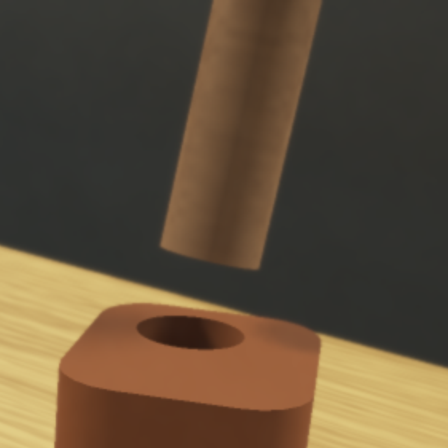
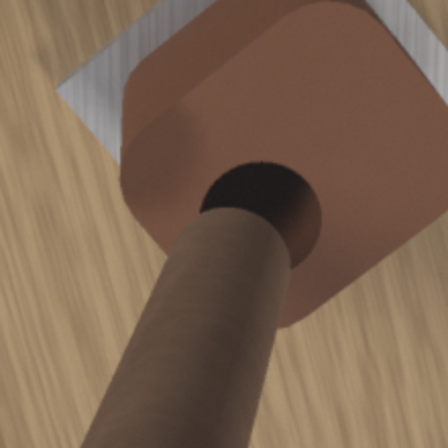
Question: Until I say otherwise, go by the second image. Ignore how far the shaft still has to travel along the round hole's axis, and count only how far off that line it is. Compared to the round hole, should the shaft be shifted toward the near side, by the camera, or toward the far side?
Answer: Toward the near side, 1.6 mm.

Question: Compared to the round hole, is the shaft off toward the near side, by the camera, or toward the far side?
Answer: Toward the far side, 1.6 mm.

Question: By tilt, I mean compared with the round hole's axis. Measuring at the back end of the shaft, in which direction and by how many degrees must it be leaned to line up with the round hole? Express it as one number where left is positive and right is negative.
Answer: -11°

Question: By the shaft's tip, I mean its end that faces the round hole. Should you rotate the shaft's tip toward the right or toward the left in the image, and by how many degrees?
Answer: Toward the left, 11°

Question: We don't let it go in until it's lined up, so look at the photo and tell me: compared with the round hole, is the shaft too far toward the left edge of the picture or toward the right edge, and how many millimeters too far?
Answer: Toward the left edge, 6.2 mm

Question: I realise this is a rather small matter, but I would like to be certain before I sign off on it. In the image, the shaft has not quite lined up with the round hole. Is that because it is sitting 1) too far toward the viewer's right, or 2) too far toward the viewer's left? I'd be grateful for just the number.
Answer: 2

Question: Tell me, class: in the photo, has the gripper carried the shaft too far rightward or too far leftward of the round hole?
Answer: It has carried it too far leftward.
